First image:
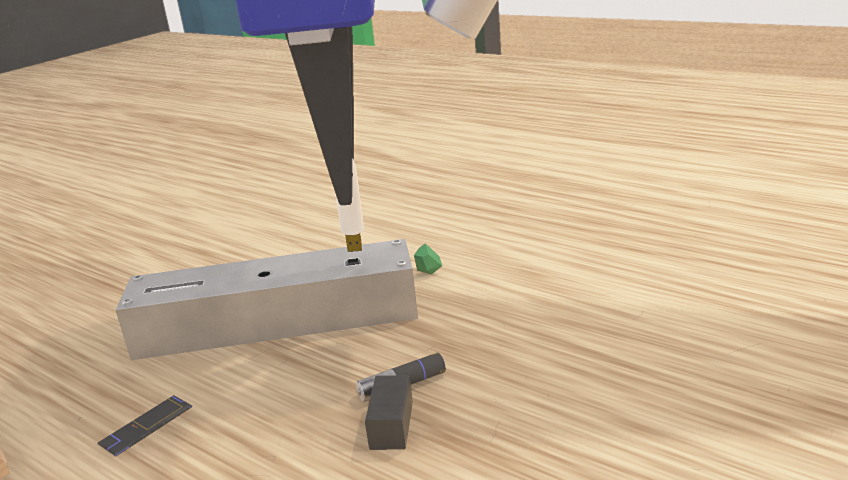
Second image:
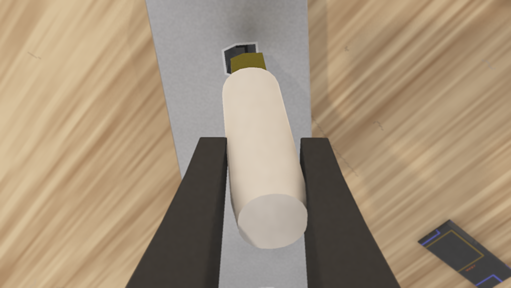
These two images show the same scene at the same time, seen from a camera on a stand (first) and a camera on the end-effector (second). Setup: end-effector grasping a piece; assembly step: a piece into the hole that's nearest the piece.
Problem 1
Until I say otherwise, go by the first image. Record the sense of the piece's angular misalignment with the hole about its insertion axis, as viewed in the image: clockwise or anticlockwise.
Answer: clockwise
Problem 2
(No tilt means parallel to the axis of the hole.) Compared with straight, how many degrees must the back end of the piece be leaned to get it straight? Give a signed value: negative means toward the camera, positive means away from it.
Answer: +6.0°
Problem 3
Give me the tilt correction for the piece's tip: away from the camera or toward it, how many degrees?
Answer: Toward the camera, 6.0°
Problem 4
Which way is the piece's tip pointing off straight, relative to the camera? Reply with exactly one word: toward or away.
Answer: away
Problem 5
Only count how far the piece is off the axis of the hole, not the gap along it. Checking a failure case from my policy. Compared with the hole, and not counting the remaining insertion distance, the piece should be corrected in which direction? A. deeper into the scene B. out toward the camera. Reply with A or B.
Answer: A
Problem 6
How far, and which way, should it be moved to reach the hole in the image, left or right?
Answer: 2.3 mm left
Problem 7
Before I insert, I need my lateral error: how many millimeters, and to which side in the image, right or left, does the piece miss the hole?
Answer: 2.3 mm, right
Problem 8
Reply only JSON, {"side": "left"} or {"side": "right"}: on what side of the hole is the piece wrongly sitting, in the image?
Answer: {"side": "right"}
